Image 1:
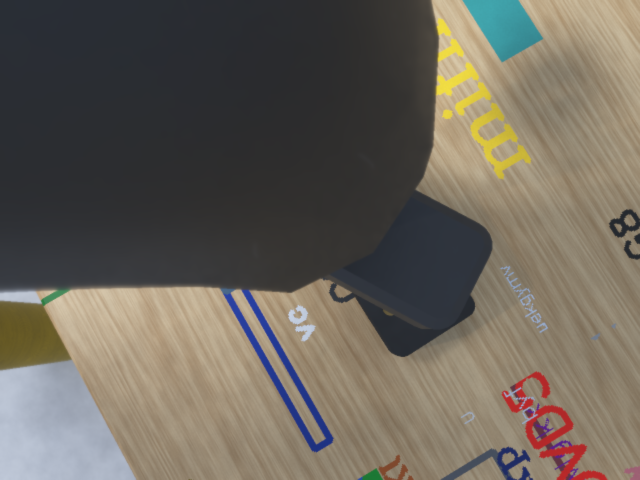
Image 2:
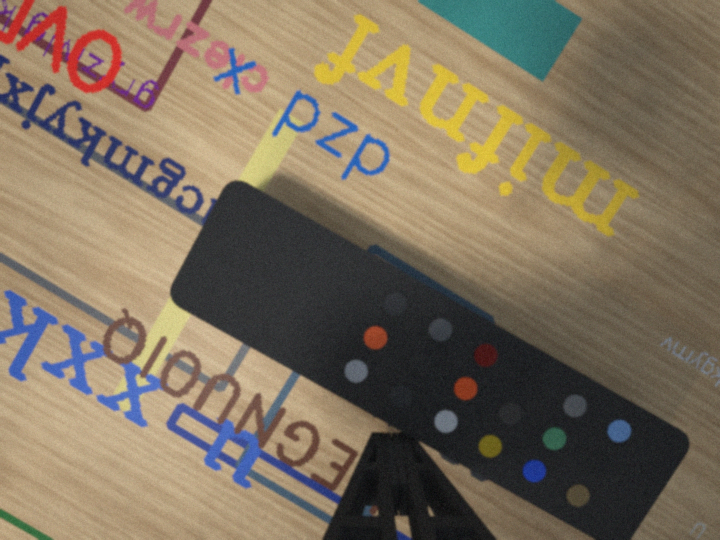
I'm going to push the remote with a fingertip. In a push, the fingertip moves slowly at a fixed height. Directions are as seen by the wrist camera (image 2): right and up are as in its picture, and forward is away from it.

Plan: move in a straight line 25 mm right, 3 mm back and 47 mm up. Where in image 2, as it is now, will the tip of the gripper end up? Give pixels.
[469, 308]

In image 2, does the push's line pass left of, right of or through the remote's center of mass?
Right of it

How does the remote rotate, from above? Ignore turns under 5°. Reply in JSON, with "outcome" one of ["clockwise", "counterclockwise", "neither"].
{"outcome": "counterclockwise"}

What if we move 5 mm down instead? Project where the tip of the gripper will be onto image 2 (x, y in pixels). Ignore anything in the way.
[391, 461]
